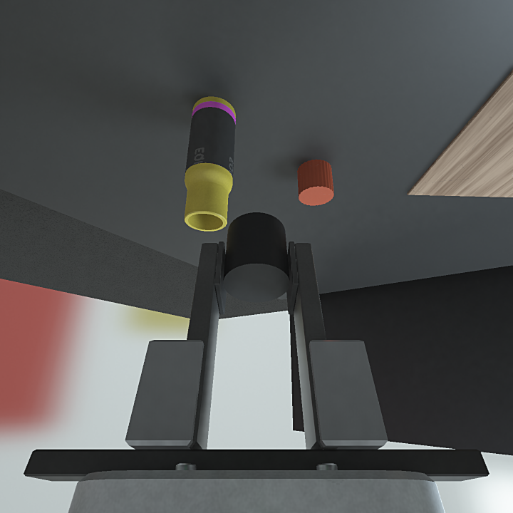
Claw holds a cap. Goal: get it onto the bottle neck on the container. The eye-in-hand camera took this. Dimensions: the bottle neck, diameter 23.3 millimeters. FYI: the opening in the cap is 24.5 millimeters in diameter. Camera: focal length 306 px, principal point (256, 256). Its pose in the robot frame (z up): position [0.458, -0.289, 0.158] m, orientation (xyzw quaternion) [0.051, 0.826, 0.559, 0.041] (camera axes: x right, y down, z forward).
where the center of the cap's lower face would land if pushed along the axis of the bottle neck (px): (256, 206)
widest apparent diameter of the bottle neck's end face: 41 px
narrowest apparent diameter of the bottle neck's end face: 19 px

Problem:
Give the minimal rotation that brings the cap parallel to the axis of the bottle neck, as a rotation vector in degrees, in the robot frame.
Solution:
[-19, 3, 0]
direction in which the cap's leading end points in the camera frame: [0.00, -0.76, 0.65]
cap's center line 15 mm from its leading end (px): (256, 257)

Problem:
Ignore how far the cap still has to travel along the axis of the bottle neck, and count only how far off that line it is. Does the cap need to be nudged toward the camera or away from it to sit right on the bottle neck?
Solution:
Away from it

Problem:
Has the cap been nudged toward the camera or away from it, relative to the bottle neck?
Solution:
Toward it
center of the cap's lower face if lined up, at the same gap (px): (203, 247)
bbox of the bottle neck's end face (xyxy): [184, 212, 225, 231]

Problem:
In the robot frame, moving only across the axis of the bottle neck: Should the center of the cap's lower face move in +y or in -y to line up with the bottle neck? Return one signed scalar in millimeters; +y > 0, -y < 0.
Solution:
13.5
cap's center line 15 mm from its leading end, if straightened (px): (256, 263)
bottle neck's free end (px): (205, 222)

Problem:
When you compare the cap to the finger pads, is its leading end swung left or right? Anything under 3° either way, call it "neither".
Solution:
neither
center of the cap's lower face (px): (256, 233)
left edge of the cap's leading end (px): (227, 231)

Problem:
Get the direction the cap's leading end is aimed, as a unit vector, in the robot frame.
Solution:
[0.05, 0.32, -0.95]

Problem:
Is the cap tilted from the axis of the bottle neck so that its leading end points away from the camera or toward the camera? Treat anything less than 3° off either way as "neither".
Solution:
away
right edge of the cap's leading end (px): (284, 235)

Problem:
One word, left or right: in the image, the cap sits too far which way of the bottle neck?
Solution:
right

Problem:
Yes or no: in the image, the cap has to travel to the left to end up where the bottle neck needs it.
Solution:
Yes
